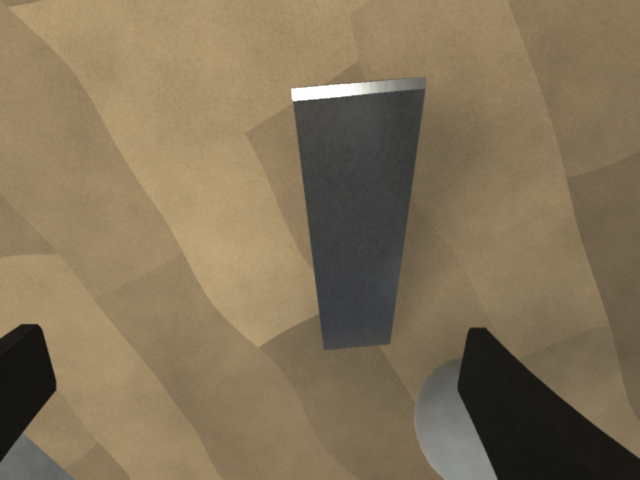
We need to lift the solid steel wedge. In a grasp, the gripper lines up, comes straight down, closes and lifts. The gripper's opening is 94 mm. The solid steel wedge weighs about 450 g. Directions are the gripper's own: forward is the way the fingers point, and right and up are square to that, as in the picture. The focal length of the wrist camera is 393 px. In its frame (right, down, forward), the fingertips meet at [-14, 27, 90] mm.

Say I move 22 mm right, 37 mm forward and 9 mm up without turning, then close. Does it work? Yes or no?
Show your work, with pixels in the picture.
Open fingertips: [189, 255] and [492, 259]
Their height above the table: 14 mm
Way in: clear.
The fingers overlap it by 15 mm from their tips.
Width at the pads: 25 mm
Once gripped, the pads press on it head-on.
Weight: about 450 g
Center of mass: [351, 204], 17 mm horizontally from the middle of where it's gripped
The pads can hold that.
Answer: Yes
